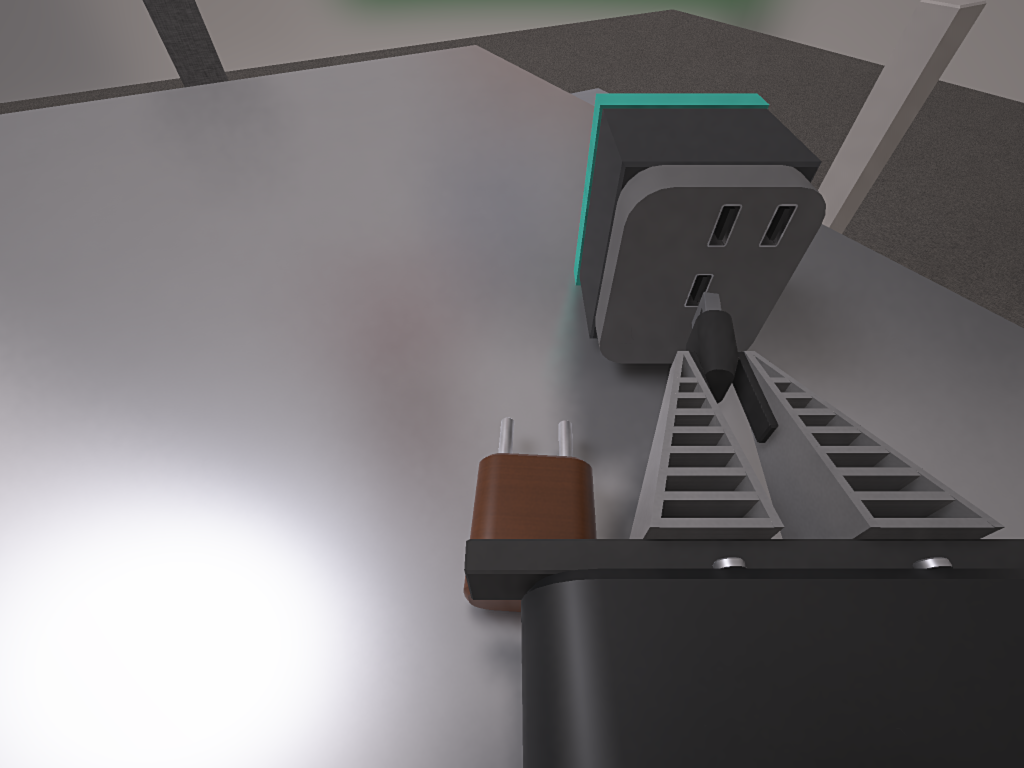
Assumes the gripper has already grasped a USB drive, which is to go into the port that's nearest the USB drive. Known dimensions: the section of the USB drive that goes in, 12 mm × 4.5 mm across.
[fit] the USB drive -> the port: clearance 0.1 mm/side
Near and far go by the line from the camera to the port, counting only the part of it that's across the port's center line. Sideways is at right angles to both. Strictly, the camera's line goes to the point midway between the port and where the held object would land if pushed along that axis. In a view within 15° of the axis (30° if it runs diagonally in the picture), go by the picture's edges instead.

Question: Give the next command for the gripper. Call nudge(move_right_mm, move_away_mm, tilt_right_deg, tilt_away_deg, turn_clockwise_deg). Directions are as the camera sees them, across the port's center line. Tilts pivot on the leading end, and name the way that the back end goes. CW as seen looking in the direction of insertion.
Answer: nudge(0.3, 0.9, 9, 9, 0)
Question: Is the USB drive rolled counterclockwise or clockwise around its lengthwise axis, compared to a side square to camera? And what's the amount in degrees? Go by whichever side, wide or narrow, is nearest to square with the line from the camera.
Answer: 22° clockwise
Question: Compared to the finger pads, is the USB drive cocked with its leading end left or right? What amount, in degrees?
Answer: 13° right
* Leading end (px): (704, 308)
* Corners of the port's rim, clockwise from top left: (697, 275), (712, 275), (699, 305), (685, 305)
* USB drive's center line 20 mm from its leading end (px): (709, 352)
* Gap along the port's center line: 9.4 mm
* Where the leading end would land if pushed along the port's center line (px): (696, 289)
